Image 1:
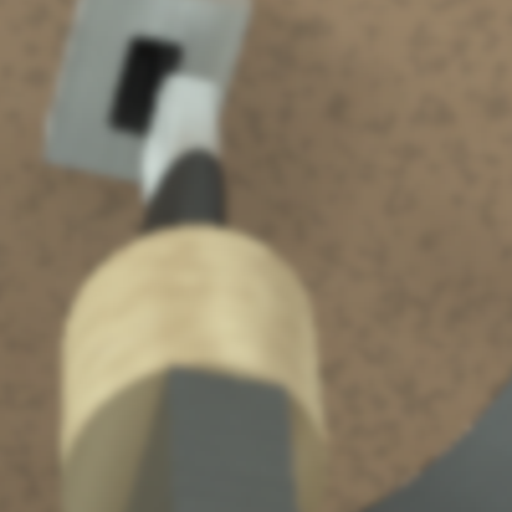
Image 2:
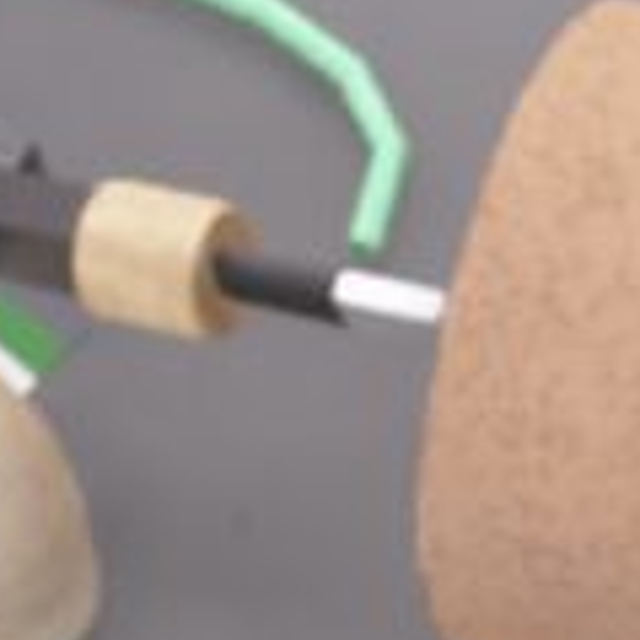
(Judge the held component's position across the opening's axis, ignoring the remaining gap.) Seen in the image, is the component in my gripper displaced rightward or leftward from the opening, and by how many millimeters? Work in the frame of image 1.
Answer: Rightward, 2.4 mm
